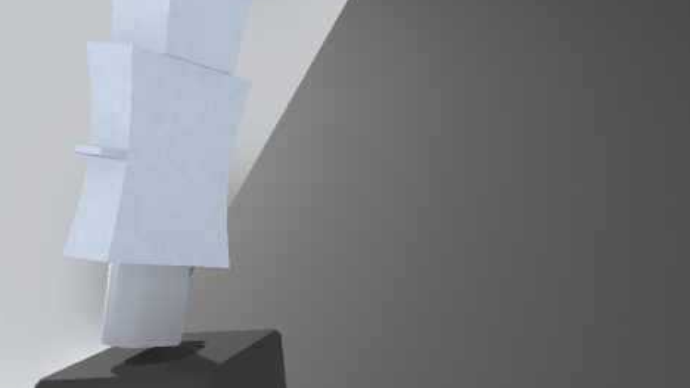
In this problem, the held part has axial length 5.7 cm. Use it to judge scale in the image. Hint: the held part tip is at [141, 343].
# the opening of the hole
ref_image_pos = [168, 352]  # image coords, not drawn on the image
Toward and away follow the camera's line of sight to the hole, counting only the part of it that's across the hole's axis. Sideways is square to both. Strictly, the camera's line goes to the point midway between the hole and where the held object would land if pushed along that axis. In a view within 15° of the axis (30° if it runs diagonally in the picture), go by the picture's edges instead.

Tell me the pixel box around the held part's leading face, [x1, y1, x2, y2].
[100, 339, 180, 348]
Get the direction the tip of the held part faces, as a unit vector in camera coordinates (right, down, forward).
[-0.13, 0.99, 0.03]
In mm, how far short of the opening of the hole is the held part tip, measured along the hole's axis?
0.8 mm
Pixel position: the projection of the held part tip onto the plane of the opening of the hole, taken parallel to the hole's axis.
[142, 354]
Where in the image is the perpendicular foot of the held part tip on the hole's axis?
[166, 342]
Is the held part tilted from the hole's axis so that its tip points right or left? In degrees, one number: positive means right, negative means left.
-12.5
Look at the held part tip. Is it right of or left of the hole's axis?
left
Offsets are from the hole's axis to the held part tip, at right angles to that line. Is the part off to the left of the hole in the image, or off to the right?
It's off to the left.
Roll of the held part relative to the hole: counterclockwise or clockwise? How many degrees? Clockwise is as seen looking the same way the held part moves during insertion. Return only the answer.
17.9° clockwise
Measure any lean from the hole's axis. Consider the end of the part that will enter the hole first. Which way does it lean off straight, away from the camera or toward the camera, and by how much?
Toward the camera, 2.5°
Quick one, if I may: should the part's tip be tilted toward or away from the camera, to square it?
Away
